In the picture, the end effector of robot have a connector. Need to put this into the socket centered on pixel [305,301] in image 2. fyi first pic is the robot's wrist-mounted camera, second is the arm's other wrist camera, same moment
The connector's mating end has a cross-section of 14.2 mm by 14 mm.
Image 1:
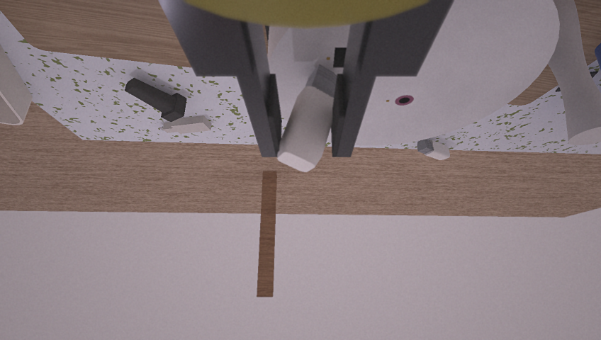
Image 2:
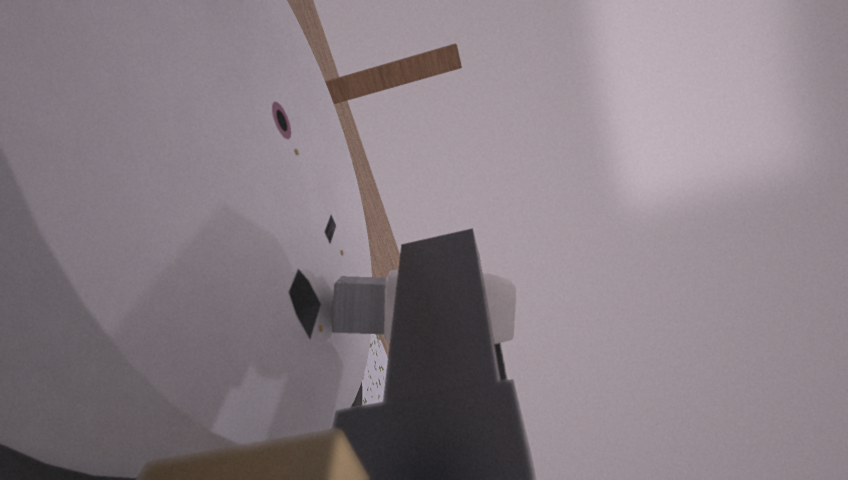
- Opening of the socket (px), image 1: [348, 57]
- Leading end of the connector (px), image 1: [325, 77]
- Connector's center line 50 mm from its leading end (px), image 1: [297, 158]
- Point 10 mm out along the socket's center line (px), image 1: [349, 74]
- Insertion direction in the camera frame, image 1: [-0.01, -0.93, 0.37]
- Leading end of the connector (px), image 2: [337, 302]
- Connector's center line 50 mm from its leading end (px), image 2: [502, 308]
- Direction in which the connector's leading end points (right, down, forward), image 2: [-1.00, -0.04, -0.01]
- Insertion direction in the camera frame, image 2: [-0.97, 0.23, 0.12]
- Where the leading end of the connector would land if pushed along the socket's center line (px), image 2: [329, 304]
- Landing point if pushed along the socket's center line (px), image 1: [325, 73]
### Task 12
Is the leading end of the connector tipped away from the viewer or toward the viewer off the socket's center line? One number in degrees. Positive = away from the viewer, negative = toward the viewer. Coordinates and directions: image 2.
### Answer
-9
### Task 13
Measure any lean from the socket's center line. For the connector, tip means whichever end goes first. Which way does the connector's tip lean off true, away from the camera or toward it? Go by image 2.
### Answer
Toward
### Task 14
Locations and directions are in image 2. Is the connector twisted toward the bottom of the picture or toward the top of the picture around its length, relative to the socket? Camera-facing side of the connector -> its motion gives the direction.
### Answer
Up
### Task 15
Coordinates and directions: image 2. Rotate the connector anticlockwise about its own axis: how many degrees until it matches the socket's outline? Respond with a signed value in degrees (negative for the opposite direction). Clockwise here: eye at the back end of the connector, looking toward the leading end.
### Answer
+25
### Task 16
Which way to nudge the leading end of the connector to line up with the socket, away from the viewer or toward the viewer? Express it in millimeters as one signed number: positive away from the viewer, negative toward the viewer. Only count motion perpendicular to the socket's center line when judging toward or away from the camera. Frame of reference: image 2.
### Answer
-16
